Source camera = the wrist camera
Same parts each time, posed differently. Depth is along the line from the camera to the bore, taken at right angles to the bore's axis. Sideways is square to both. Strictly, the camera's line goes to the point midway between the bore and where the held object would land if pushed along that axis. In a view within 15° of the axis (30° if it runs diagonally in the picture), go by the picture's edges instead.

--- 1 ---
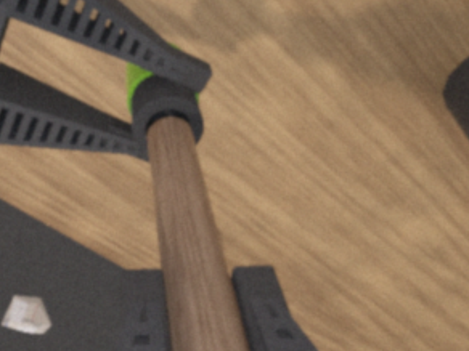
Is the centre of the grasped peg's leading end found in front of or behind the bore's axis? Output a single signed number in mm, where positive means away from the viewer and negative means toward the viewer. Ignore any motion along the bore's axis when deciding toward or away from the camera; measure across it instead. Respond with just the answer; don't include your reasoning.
0.0
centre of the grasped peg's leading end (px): x=169, y=137
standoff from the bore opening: 5.4 mm

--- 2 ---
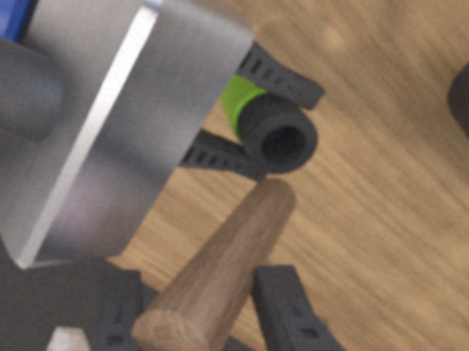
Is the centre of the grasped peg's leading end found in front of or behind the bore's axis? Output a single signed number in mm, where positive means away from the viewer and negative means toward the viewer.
9.1
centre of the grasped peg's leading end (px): x=273, y=198
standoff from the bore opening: 14.6 mm

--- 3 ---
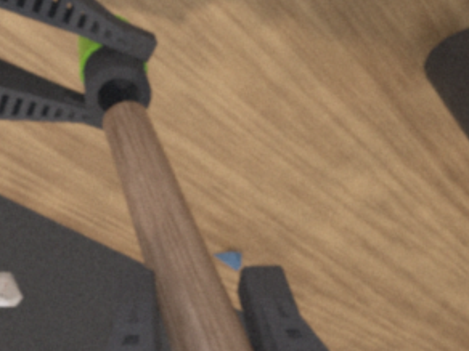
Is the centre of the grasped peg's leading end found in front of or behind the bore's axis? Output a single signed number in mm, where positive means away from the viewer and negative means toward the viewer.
-5.3
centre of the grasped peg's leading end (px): x=125, y=121
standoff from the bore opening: 26.3 mm

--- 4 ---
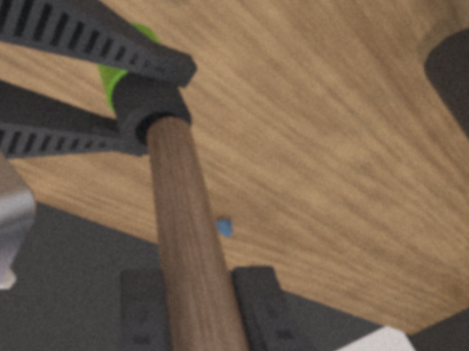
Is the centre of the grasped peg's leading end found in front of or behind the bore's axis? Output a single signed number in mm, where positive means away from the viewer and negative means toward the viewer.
1.4
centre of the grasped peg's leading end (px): x=169, y=137
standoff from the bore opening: 4.7 mm

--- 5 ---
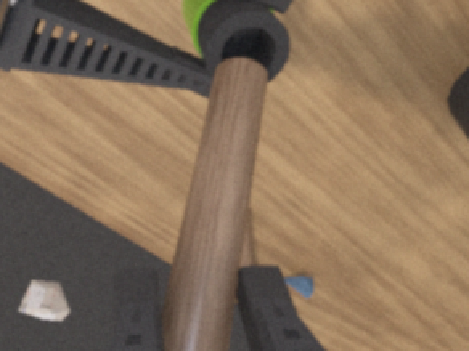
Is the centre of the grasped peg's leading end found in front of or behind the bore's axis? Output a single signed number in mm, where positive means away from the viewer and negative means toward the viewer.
3.0
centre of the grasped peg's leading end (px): x=240, y=76
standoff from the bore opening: 5.2 mm

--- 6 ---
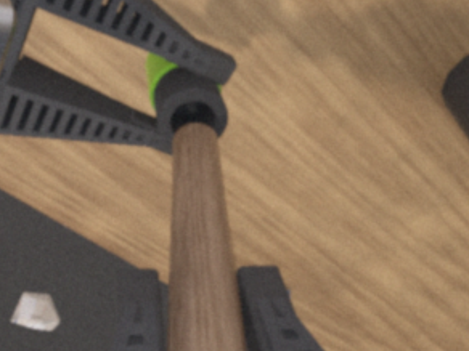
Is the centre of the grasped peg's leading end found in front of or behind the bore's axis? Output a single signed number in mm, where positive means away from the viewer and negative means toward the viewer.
4.6
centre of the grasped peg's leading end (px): x=195, y=142
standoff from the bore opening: 7.8 mm
